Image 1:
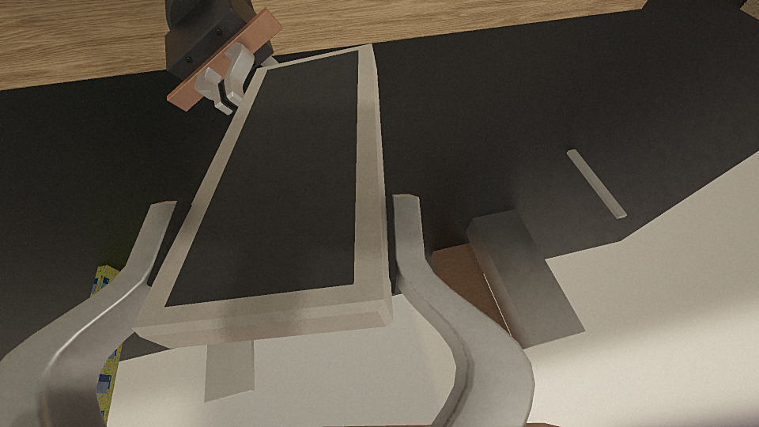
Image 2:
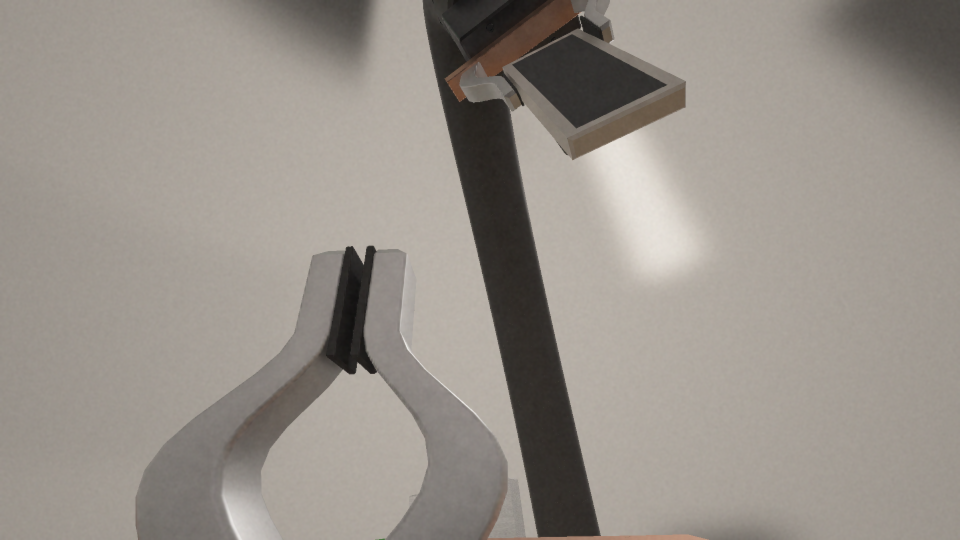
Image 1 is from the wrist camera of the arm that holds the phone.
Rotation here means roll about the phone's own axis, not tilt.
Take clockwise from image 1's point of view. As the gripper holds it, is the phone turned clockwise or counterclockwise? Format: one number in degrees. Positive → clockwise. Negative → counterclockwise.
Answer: -9
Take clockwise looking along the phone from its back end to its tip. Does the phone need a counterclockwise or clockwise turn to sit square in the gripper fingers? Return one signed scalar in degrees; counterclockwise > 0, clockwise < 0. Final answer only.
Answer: -9
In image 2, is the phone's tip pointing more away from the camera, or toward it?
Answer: toward
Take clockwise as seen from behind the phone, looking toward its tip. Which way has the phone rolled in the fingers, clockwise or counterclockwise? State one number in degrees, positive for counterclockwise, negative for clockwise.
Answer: +9
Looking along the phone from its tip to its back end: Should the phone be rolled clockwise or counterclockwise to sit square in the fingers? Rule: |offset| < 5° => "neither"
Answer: counterclockwise
